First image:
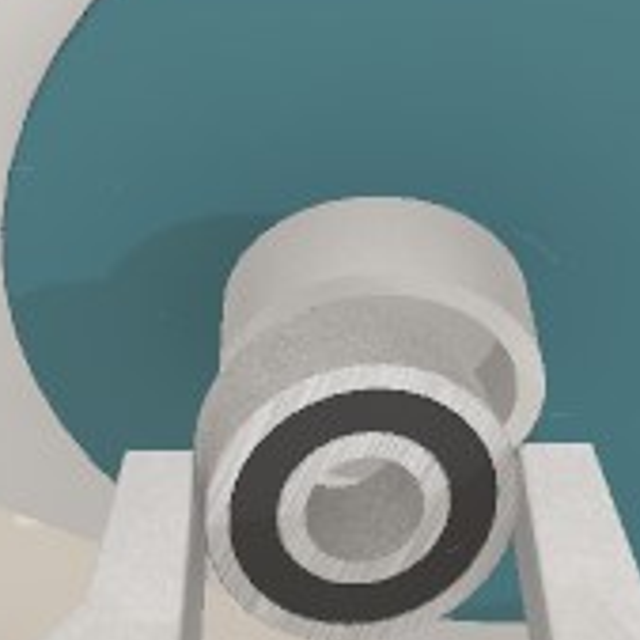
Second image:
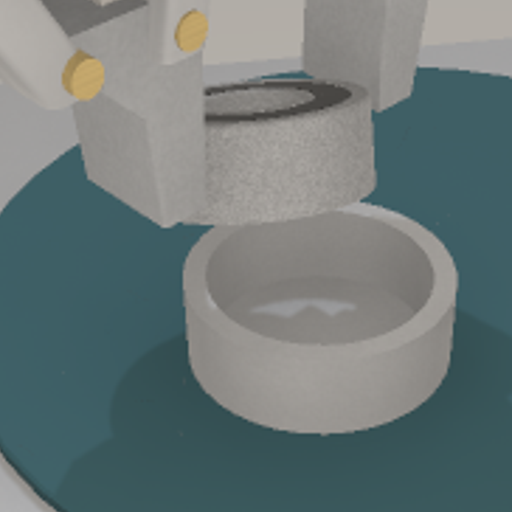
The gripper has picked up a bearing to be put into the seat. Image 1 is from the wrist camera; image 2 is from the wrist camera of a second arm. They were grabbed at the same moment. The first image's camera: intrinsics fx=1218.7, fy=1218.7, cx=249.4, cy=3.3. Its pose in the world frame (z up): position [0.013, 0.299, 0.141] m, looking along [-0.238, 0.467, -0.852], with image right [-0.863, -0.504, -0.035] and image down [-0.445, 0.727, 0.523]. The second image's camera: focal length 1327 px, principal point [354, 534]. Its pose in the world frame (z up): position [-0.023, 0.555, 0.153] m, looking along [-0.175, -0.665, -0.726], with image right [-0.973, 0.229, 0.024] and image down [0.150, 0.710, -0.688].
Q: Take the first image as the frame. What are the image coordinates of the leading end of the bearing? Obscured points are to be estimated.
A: [341, 437]
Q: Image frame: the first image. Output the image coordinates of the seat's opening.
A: [380, 393]
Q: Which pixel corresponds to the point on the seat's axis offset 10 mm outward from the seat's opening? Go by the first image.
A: [385, 460]
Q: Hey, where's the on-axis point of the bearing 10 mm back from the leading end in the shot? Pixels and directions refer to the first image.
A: [359, 494]
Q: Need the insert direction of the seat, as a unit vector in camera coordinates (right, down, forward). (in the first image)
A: [0.04, -0.52, 0.85]
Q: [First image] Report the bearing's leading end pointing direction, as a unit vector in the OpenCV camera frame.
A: [-0.11, -0.25, 0.96]
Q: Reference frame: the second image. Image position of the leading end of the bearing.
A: [258, 192]
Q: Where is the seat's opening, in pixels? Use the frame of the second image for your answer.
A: [320, 273]
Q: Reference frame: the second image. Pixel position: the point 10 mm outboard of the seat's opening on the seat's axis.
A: [320, 215]
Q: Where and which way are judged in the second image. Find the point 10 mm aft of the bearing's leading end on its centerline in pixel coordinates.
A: [251, 119]
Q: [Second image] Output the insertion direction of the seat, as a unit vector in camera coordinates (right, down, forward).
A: [-0.02, 0.69, 0.73]
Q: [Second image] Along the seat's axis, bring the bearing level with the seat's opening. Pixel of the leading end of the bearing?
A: [260, 266]
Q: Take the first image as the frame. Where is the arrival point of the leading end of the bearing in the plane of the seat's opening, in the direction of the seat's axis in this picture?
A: [338, 351]
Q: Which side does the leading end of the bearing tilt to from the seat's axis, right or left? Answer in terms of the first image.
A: Left
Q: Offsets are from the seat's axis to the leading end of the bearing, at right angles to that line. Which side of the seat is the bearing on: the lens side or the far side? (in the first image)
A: the lens side
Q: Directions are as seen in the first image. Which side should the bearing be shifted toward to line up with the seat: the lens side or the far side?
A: the far side
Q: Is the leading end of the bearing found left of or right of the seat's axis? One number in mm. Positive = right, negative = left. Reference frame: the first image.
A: -4.8
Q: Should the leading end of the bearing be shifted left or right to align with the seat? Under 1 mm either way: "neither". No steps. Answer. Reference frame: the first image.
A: Right
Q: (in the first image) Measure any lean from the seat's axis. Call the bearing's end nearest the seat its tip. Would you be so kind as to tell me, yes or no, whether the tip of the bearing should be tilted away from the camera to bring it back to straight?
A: No
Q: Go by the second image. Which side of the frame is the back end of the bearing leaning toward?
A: Left
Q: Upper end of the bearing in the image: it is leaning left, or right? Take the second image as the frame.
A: left
